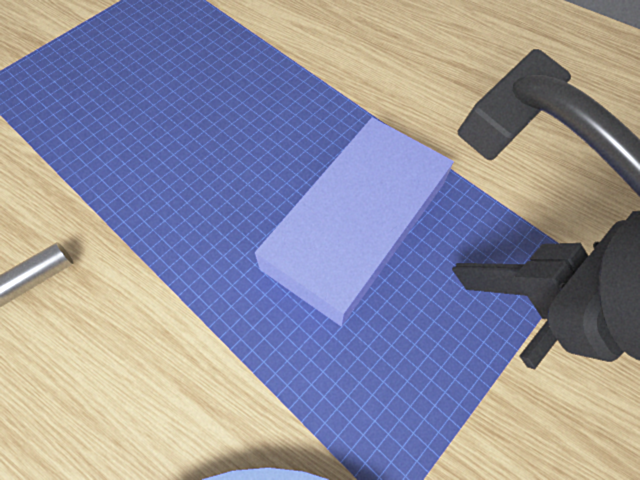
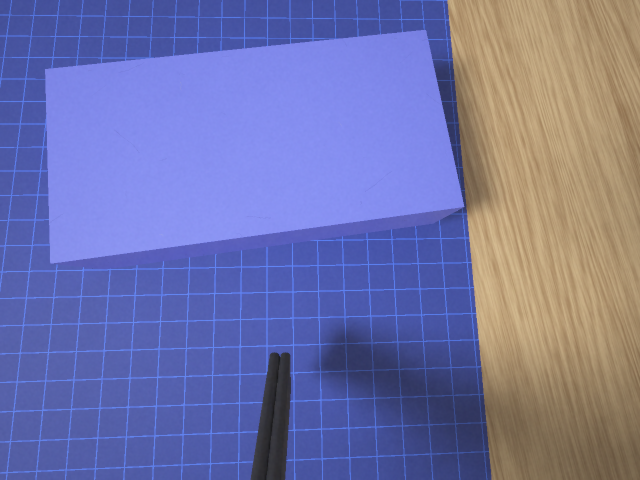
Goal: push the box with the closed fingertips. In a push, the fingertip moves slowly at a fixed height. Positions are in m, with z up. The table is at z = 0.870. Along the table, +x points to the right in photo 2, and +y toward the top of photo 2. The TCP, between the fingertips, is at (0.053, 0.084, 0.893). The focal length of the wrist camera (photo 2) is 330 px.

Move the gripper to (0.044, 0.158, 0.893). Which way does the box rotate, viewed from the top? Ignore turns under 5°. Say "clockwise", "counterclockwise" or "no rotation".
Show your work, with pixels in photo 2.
The push goes from (280, 372) to (263, 190).
In photo 2, it goes mostly up.
The center of mass is at (258, 154). Projected to the push's height, it's at (256, 148).
The push's line passes through the center of mass.
Pushing up, through the center of mass, slides it with almost no turn.
Answer: no rotation

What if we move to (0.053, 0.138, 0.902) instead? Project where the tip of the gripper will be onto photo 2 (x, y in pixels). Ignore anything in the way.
(281, 232)

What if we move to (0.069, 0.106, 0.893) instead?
(321, 314)

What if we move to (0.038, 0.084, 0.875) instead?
(250, 362)
